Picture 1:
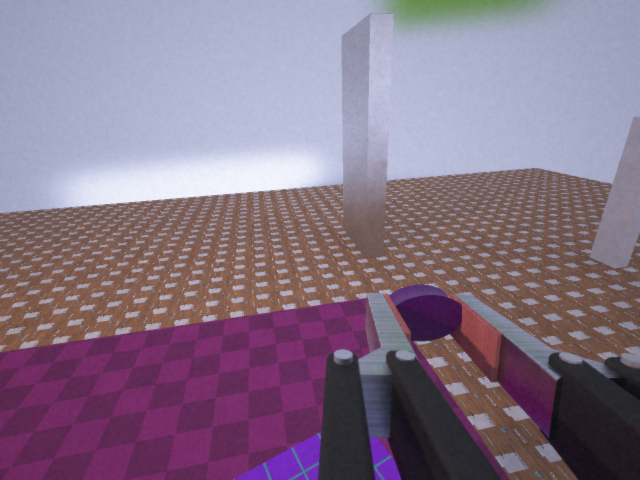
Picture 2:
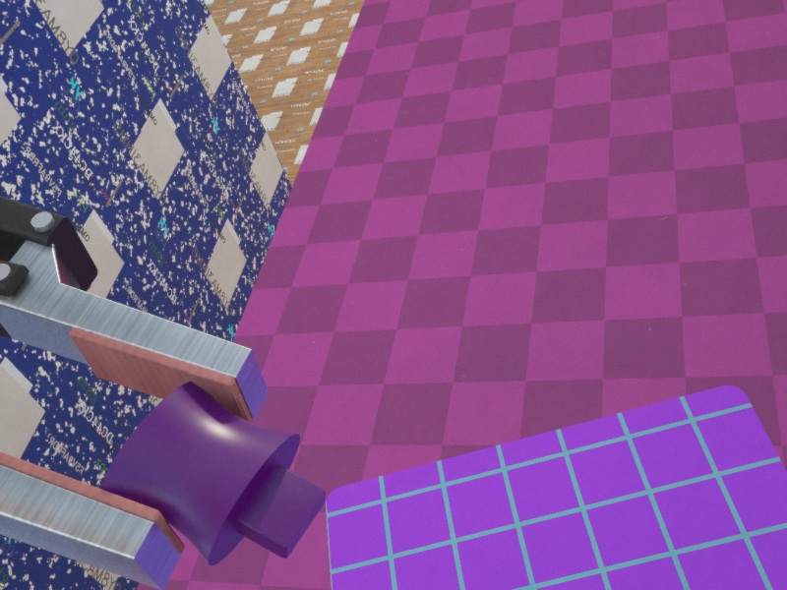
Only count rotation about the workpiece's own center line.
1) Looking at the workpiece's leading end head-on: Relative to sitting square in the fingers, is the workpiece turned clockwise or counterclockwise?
Clockwise
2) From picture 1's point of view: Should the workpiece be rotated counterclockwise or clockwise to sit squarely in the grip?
Clockwise
